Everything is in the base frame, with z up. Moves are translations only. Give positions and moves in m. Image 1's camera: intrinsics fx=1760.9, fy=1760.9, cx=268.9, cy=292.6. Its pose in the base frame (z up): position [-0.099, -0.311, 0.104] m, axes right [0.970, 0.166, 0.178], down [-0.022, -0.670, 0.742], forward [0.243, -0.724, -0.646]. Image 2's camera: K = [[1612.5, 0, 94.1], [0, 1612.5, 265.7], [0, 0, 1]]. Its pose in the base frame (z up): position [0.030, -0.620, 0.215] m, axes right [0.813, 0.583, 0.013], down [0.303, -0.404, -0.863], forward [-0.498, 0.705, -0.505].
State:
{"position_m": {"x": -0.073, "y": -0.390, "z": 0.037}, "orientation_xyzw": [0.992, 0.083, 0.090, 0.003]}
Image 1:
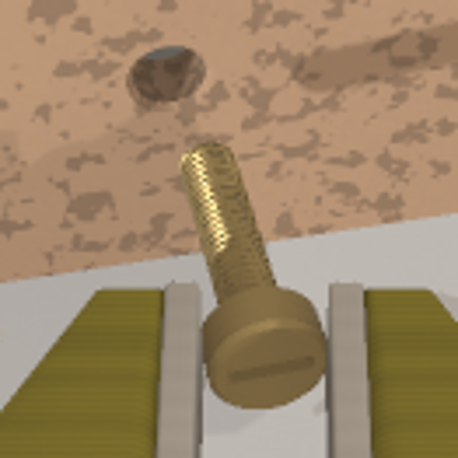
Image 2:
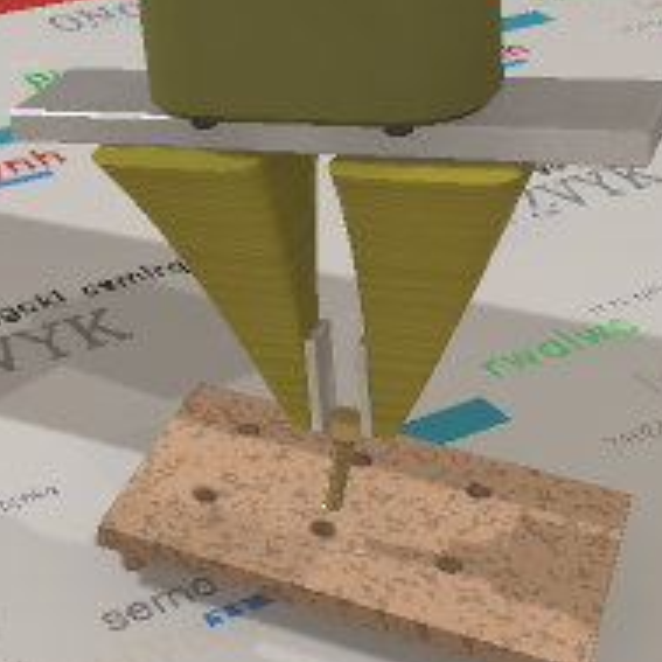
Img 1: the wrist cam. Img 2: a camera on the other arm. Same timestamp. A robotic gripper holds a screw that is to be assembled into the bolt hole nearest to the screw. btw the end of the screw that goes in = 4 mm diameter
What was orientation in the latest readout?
[0.992, 0.083, 0.090, 0.003]
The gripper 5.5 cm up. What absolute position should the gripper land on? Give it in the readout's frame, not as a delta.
{"x": -0.073, "y": -0.390, "z": 0.092}
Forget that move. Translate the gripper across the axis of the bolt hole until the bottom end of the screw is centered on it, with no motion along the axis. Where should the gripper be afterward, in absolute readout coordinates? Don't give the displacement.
{"x": -0.075, "y": -0.389, "z": 0.037}
